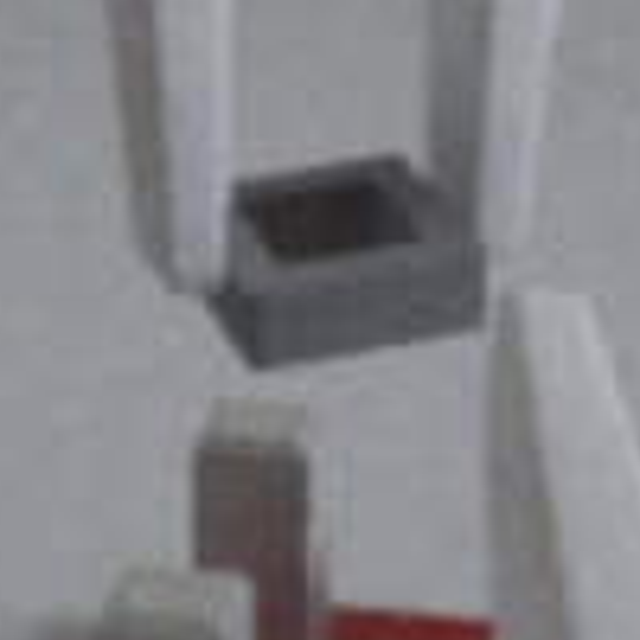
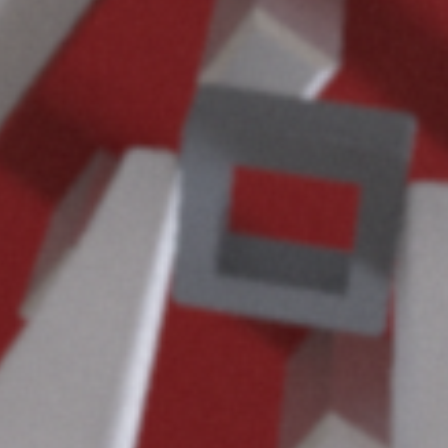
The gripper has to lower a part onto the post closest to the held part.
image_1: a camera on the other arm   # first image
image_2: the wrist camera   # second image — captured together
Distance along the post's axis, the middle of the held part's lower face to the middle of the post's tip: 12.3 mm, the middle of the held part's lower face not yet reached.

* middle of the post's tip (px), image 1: (261, 418)
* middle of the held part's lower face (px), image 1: (329, 297)
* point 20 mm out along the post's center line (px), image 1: (262, 194)
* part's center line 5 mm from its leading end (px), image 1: (328, 243)
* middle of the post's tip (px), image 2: (266, 79)
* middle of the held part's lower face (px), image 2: (297, 188)
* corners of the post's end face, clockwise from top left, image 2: (257, 28), (321, 72), (275, 128), (212, 86)
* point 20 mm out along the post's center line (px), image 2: (251, 174)
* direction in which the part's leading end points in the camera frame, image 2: [0.13, -0.51, 0.85]
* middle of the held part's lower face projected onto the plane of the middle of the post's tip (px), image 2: (303, 129)
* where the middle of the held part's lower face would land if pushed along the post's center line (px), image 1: (328, 434)
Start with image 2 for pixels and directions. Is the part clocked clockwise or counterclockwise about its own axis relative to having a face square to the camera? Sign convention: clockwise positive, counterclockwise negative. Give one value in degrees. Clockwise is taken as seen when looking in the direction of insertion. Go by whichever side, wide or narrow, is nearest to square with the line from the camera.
-7
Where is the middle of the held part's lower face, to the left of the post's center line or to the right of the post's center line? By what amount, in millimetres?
4 mm right
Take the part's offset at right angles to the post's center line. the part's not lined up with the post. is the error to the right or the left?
to the right
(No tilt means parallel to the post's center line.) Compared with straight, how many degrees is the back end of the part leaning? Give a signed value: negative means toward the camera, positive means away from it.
+6°
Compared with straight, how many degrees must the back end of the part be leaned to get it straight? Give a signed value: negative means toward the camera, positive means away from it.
-6°
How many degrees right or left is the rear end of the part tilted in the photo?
4° left.
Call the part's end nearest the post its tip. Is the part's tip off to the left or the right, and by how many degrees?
The right, 4°
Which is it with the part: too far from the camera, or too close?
Too far from the camera, 5 mm.
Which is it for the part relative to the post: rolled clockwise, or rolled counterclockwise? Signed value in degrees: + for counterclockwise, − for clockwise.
+30
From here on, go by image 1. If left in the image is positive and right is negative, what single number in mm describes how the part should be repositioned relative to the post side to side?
+6 mm
